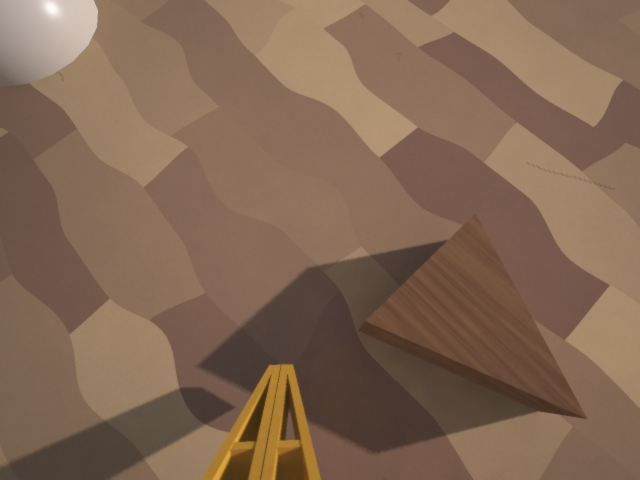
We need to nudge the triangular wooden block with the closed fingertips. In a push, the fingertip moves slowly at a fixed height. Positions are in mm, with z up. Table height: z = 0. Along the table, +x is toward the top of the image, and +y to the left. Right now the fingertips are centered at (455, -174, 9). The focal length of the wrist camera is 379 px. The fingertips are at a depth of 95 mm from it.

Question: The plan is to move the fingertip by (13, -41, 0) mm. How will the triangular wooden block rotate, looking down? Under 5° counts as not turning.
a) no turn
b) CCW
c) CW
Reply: c

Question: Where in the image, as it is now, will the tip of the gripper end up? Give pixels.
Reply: (442, 325)
